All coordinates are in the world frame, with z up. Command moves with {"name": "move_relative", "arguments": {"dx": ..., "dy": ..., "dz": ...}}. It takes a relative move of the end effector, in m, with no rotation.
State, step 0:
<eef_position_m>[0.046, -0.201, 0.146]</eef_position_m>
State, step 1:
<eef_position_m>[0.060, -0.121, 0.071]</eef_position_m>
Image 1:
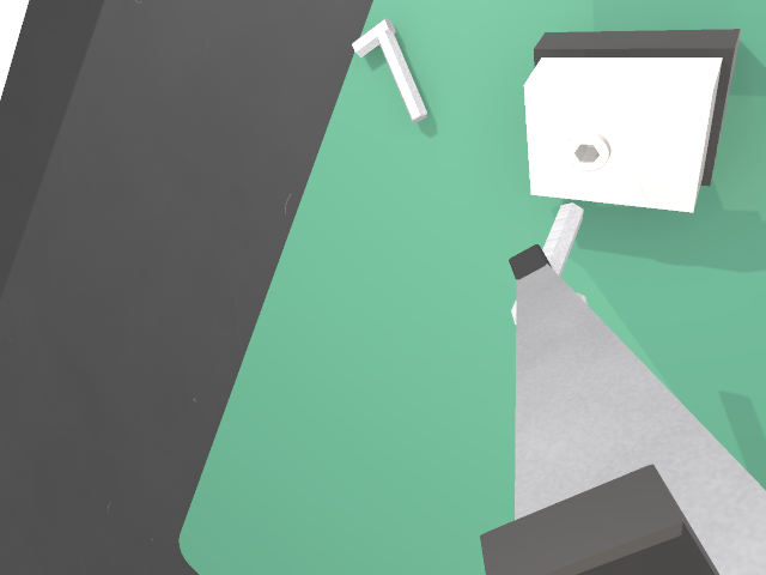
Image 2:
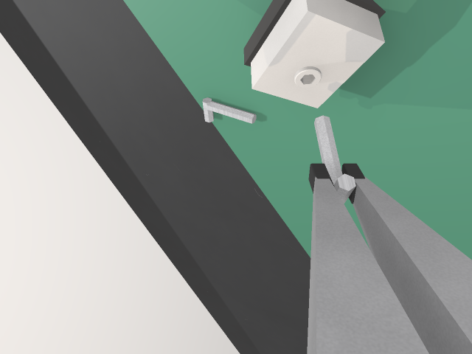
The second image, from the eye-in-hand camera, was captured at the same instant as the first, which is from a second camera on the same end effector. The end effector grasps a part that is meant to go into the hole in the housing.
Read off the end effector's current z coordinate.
0.071 m

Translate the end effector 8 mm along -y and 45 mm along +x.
{"name": "move_relative", "arguments": {"dx": 0.045, "dy": -0.008, "dz": 0.000}}
